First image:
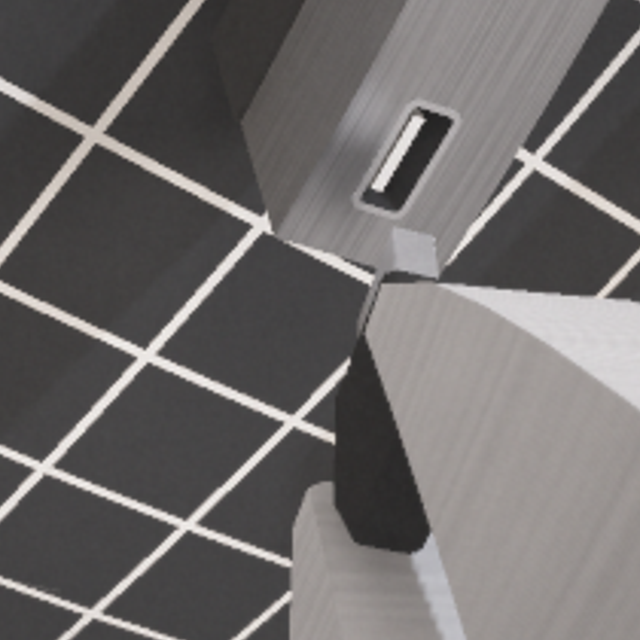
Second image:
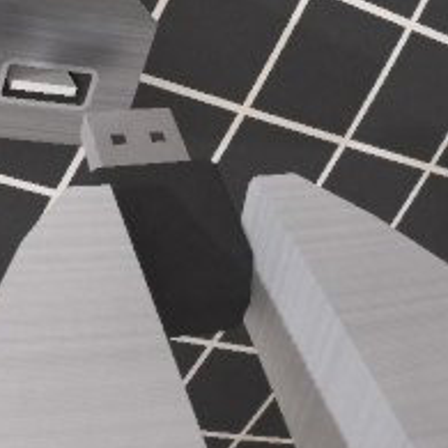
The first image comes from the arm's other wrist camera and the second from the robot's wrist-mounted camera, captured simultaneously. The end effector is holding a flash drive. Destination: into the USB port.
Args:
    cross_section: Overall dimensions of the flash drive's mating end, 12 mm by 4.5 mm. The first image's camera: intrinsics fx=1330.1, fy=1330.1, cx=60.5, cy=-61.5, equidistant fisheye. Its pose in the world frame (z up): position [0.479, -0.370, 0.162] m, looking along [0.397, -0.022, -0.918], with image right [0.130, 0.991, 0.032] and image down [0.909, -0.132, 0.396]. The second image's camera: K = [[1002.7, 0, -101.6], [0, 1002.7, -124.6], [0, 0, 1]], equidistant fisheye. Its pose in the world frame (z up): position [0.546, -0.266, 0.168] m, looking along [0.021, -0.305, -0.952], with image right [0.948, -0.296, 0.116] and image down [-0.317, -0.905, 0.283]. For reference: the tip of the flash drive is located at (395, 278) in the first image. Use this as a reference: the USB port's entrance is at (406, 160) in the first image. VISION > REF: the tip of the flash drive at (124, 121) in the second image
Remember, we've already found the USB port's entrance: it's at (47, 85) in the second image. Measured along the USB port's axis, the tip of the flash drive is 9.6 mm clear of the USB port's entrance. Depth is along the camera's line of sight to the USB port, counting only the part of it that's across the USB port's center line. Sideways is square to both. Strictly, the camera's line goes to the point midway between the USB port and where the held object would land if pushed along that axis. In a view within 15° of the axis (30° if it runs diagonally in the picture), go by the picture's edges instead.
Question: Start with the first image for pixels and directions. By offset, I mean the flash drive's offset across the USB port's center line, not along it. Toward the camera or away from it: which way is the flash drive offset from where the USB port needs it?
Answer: Away

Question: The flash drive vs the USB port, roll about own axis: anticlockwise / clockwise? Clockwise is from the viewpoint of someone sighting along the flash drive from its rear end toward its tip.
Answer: Anticlockwise

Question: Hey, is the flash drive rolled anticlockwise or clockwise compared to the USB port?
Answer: Anticlockwise

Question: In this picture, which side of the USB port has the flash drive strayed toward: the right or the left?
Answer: It has strayed toward the left.

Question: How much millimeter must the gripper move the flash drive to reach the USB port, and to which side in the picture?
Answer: 5.9 mm to the right

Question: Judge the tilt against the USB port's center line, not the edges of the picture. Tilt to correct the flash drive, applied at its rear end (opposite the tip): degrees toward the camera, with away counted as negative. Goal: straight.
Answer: -10°

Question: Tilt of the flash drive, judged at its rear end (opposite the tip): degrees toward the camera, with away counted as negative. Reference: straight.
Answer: 10°

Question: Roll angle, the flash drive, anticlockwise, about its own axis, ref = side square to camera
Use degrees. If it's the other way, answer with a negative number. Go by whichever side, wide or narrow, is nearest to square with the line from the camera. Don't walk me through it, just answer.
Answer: -21

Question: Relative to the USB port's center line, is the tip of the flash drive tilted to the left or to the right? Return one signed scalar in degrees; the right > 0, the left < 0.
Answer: +9

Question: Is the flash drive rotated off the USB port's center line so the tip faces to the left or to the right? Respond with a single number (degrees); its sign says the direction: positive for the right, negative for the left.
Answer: +9

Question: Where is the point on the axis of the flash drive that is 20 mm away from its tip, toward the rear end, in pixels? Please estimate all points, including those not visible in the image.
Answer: (403, 397)

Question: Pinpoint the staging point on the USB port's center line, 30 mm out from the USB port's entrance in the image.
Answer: (490, 343)

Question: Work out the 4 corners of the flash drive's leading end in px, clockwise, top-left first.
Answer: (392, 225), (434, 234), (398, 329), (357, 319)

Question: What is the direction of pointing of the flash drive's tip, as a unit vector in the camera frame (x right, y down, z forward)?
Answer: [0.18, -0.31, 0.93]

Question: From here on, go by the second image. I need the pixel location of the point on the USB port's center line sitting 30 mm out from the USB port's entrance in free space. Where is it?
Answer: (110, 206)

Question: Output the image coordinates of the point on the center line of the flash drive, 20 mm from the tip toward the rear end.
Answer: (163, 232)

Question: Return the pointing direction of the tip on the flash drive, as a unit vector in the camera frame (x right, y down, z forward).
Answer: [-0.07, -0.49, 0.87]

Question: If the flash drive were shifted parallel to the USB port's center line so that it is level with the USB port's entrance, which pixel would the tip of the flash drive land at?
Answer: (103, 87)

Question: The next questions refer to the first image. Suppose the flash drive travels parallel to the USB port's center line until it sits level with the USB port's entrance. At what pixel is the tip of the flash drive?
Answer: (374, 224)
